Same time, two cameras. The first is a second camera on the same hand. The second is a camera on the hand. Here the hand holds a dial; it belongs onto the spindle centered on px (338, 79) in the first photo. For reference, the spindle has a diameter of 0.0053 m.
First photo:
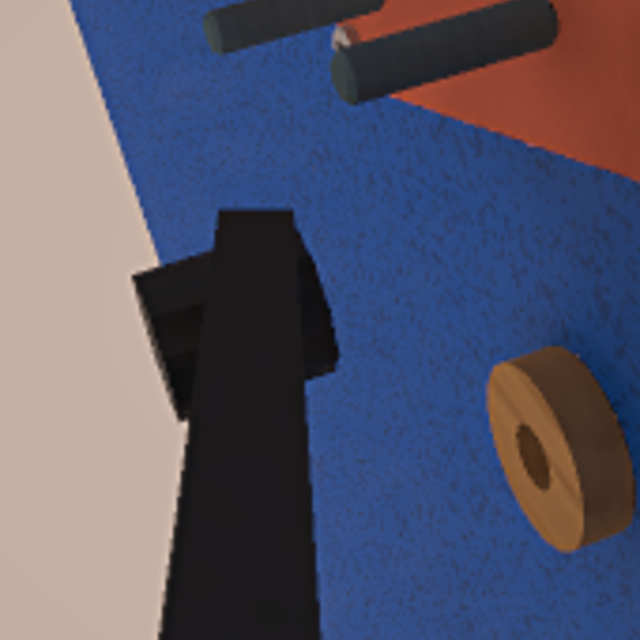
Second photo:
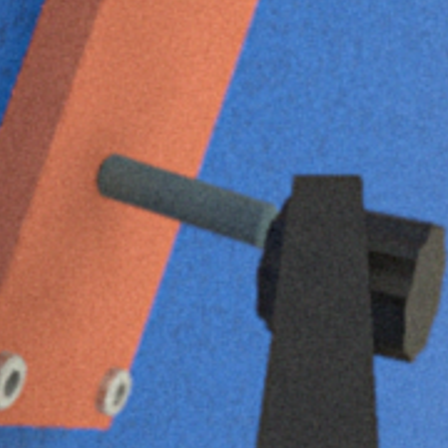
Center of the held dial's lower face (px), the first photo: [314, 296]
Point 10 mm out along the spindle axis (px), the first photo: [236, 109]
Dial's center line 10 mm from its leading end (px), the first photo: [210, 330]
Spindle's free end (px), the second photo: [272, 228]
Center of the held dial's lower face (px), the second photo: [281, 262]
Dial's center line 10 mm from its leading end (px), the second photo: [375, 282]
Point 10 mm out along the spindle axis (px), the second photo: [353, 254]
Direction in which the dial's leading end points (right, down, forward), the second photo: [-0.94, -0.20, 0.27]
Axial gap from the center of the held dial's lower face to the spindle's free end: 7.9 mm
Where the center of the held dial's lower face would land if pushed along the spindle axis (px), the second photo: [210, 239]
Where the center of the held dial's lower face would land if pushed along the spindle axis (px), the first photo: [393, 271]
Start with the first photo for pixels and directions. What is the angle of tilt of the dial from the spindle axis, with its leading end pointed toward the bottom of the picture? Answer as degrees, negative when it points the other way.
0
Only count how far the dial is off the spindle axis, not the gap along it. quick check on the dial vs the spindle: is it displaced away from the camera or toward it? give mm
away from the camera, 1.0 mm
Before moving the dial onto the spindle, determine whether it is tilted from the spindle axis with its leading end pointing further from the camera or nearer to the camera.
Nearer
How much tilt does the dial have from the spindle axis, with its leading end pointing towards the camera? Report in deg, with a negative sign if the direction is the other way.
+6
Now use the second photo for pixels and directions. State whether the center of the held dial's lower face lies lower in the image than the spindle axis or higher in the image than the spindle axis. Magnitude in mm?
Lower, 3.2 mm
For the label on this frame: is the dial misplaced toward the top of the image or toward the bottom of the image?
Bottom
